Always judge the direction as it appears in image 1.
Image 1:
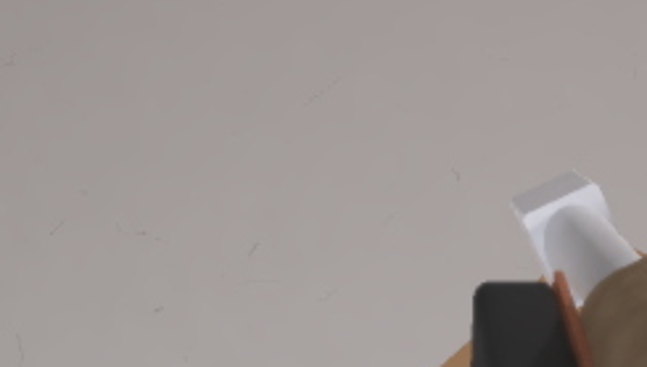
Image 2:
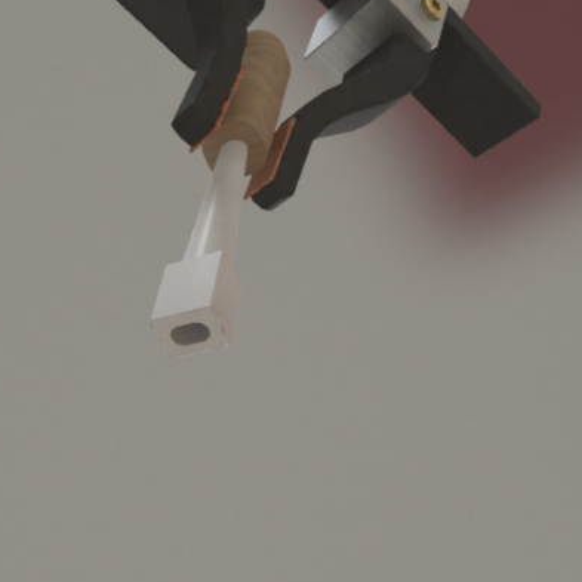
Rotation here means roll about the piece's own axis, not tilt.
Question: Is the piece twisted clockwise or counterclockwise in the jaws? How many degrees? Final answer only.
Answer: 26.2 degrees counterclockwise
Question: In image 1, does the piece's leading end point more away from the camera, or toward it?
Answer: Away
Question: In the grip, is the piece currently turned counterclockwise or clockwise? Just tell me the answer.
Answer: Counterclockwise
